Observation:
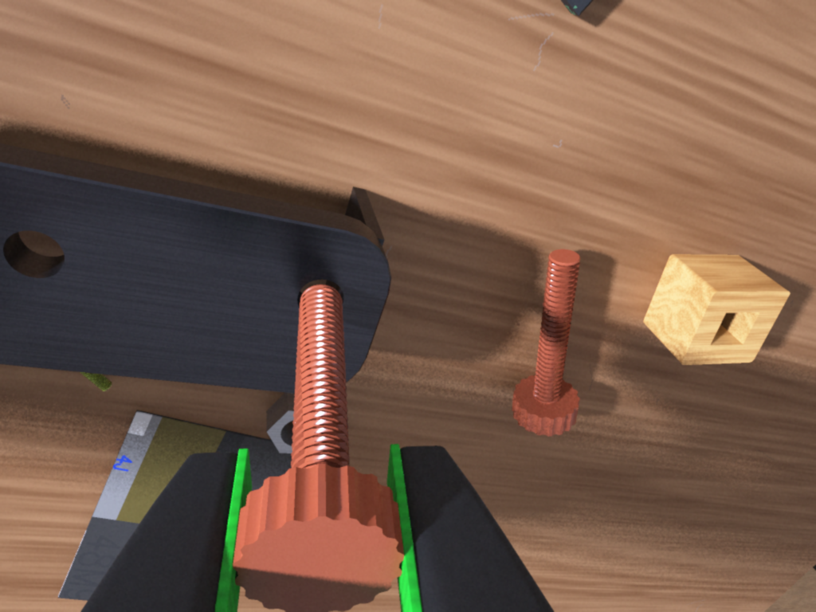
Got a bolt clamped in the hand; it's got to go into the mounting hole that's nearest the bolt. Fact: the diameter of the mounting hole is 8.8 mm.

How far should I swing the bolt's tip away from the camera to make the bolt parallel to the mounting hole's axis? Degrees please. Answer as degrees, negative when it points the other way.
0

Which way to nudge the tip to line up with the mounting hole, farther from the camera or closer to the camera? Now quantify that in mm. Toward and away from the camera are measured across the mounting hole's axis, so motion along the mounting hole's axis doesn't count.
farther, 0.6 mm

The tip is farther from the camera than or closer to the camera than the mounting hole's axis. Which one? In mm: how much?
closer, 0.6 mm

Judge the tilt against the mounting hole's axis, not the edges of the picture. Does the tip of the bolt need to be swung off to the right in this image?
No.
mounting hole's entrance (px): [320, 299]
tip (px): [321, 301]
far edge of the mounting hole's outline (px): [323, 318]
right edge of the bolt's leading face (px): [341, 298]
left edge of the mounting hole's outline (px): [297, 303]
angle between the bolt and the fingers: 0 degrees
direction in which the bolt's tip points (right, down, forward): [-0.12, -0.57, 0.82]
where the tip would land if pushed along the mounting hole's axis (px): [320, 296]
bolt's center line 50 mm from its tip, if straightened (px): [357, 527]
